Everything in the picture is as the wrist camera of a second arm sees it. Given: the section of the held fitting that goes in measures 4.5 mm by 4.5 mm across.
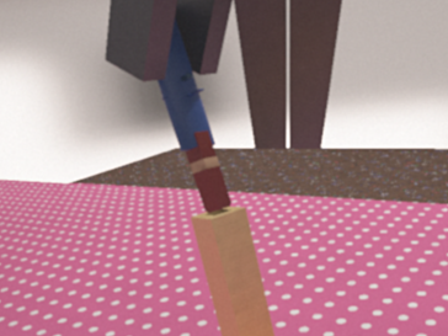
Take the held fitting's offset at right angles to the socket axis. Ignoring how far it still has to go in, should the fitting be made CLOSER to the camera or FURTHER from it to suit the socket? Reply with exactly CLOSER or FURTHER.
FURTHER
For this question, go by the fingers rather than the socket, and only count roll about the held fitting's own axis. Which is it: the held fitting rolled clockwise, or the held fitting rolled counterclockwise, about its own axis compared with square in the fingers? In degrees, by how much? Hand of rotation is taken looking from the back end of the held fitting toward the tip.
Unclear from this view: probably between 11° clockwise and 19° counterclockwise. I'd look again from closer, or from another side.
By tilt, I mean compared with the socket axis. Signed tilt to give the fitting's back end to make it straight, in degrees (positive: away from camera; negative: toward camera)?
-10°
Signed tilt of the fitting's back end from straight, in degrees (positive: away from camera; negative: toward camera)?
+10°
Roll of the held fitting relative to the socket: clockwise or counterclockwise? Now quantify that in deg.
Hard to tell from this view: somewhere between 5° counterclockwise and 34° counterclockwise. A closer look or another angle would help.
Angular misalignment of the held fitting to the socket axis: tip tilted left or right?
right
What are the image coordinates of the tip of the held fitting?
(219,209)
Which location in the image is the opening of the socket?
(217,212)
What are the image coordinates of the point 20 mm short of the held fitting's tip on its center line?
(190,123)
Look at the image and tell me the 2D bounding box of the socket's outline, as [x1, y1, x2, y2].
[203, 209, 231, 215]
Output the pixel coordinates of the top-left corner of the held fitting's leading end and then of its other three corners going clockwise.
(208,213), (218,210), (230,206), (220,209)
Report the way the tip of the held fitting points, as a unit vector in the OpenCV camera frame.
[0.30, 0.94, 0.16]
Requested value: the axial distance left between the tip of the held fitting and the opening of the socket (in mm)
2 mm
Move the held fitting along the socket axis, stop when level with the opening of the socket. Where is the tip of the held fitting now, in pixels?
(221,218)
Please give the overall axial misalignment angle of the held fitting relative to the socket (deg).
11°
